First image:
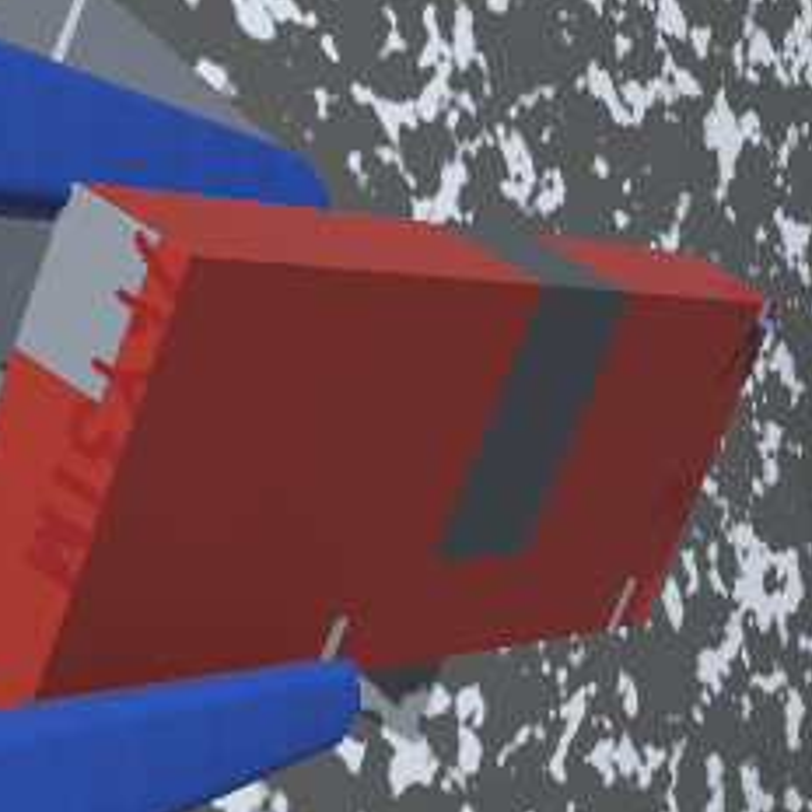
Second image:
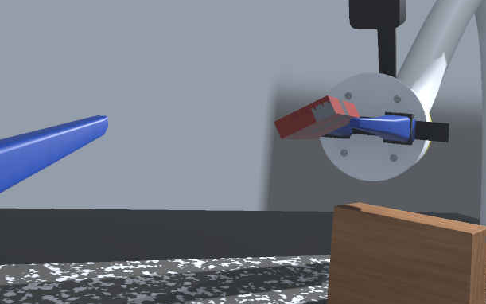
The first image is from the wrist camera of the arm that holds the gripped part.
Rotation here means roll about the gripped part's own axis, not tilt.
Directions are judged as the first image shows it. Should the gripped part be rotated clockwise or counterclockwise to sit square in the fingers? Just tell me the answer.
Counterclockwise

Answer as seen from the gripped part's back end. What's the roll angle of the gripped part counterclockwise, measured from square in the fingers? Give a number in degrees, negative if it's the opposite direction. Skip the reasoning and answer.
-29

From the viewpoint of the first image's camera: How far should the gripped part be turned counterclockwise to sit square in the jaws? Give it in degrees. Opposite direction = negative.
29

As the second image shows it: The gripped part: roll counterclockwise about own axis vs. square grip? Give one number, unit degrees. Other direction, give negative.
29

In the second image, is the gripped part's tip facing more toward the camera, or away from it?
Toward
